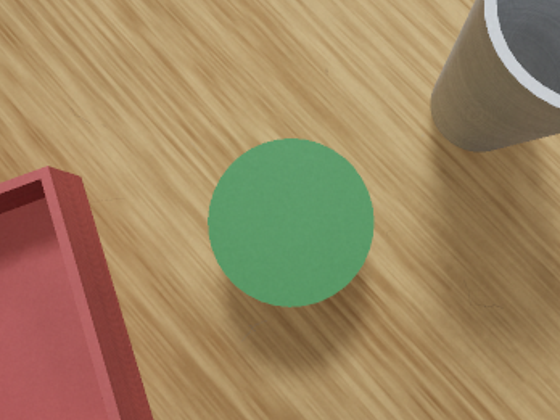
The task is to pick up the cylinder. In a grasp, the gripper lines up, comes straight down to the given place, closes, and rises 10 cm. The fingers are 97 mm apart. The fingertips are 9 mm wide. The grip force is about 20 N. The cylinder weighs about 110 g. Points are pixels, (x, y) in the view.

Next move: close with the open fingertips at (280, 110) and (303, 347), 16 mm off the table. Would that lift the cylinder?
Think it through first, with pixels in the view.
Way in: clear.
The fingers overlap it by 26 mm from their tips.
Width at the pads: 61 mm
Once gripped, the pads press on it head-on.
Weight: about 110 g
Center of mass: (291, 222), 0 mm horizontally from the middle of where it's gripped
The pads can hold that.
Answer: Yes.
